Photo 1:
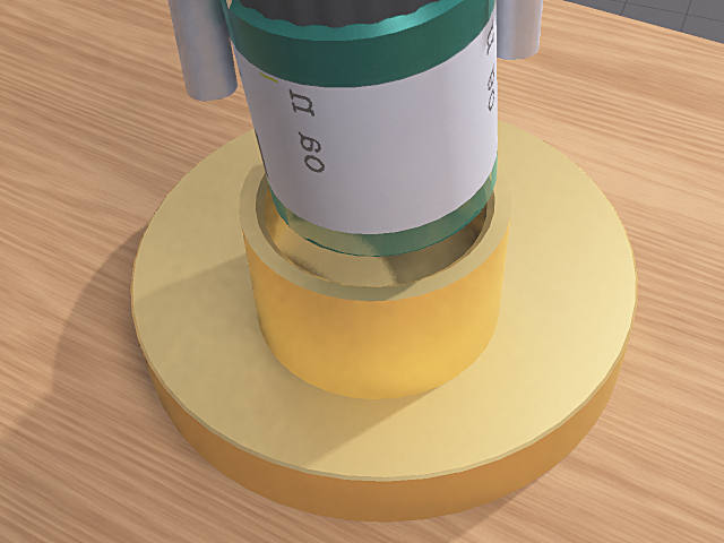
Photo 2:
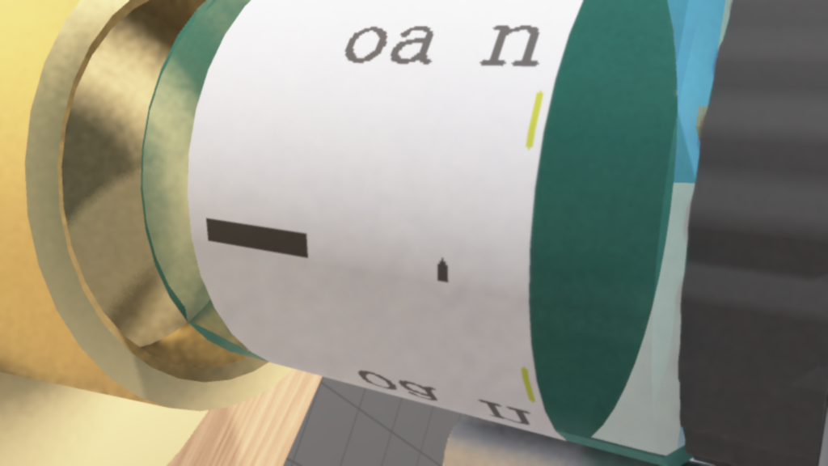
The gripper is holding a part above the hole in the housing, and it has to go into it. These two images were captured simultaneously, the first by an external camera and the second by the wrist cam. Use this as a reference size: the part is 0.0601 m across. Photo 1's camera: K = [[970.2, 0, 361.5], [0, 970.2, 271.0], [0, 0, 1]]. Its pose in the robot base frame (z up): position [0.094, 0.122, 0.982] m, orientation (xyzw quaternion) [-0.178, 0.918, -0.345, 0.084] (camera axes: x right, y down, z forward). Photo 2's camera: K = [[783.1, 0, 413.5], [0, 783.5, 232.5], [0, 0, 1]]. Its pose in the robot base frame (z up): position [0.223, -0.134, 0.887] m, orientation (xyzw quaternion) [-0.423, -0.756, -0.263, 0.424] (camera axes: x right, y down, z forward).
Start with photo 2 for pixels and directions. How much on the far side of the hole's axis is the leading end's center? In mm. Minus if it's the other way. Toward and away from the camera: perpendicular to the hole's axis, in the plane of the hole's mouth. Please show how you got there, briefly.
Photo 2: leading end at (282, 167), hole at (236, 181)
Photo 1: leading end at (383, 176), hole at (374, 196)
Let g be the gap along the axis, d the offset away from photo 2's camera, and s the offset downward in photo 2
s ≈ -2.2 mm
In photo 2 it looks 7.3 mm out along the axis: 0.73 g + 0.68 d + 0.01 s = 7.3
In photo 1 it looks 5.4 mm out along the axis: 0.72 g - 0.68 d - 0.13 s = 5.4
Solving: g = 8.6 mm, d = 1.6 mm
Answer: 1.6

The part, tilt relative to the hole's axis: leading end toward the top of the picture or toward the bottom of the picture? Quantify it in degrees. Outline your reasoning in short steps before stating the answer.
Leading end at (282, 167)
50 mm back along its center line: (585, 199)
If it were straight, that would be at (587, 166)
The difference has a component of 33.2 px toward the bottom of the picture
At about 7.82 px/mm, that's 33.2 / 7.82 = 4.2 mm
Its rear end leans asin(4.2 / 50) = 5° that way, so its leading end points toward the top of the picture
Answer: up, 5 degrees

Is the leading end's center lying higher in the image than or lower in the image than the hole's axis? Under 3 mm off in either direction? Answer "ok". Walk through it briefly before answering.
Leading end at (282, 167), hole at (236, 181)
Gap along the axis ≈ 8.6 mm
Pushed straight in, it lands at (242, 167)
Its miss has a component of 13.7 px toward the top of the picture
Scale that way ≈ 6.09 px/mm
Offset = 13.7 / 6.09 = 2.2 mm
Answer: ok
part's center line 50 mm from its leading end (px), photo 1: (362, 18)
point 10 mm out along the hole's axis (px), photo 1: (374, 169)
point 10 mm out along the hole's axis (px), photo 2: (283, 181)
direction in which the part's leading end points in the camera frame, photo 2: [-0.86, -0.12, 0.49]
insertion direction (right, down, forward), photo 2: [-0.86, -0.04, 0.50]
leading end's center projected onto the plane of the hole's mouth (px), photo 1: (384, 199)
